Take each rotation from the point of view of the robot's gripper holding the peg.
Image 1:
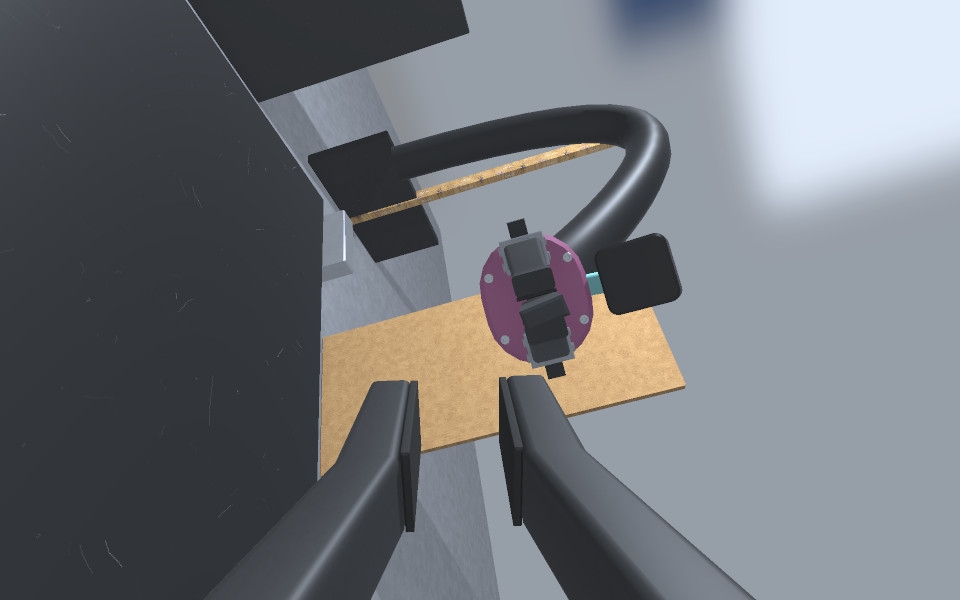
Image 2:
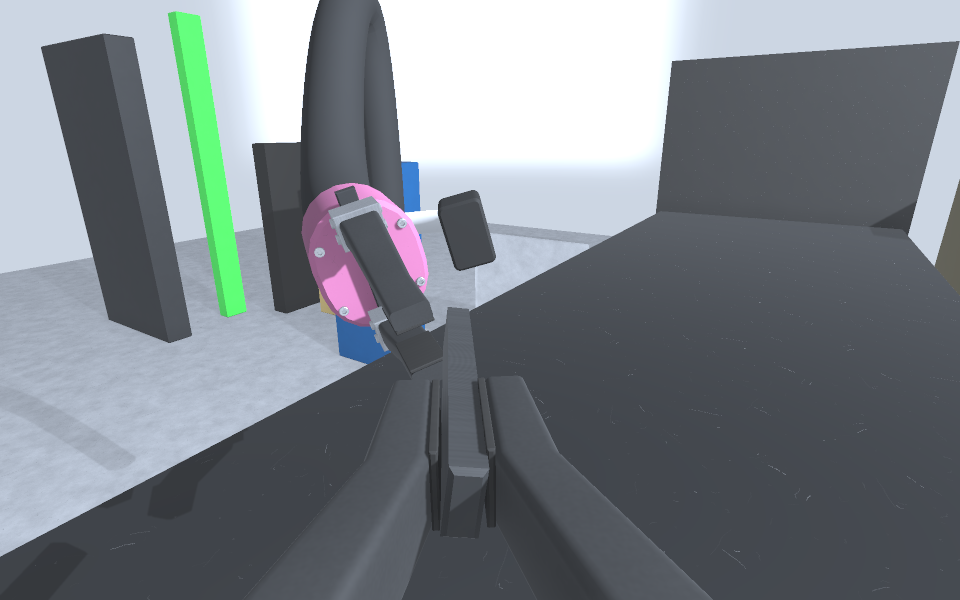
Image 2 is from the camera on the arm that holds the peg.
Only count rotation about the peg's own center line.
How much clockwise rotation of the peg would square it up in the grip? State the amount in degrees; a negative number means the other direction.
-8
